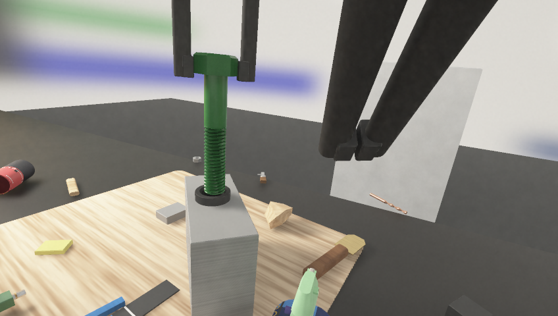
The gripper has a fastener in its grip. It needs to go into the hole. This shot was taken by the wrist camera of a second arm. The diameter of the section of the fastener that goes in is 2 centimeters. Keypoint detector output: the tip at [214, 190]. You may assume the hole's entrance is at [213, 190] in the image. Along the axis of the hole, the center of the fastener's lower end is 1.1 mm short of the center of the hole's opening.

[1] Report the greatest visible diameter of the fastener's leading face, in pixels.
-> 19 px
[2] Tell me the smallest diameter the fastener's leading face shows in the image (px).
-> 8 px
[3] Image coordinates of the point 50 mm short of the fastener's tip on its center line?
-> [215, 140]
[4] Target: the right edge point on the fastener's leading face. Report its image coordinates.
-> [224, 190]
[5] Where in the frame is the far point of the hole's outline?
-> [213, 185]
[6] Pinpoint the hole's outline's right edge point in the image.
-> [224, 190]
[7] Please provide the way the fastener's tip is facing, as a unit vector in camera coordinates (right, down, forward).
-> [-0.09, 0.94, 0.32]
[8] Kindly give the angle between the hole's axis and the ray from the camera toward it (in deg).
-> 64°
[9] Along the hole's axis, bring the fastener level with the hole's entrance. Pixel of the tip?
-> [214, 191]
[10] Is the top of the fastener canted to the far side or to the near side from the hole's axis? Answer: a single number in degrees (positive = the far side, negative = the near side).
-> 0
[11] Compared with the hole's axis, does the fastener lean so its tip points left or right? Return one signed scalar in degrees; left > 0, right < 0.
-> 0
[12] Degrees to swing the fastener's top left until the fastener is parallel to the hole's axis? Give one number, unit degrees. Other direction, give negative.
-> 0
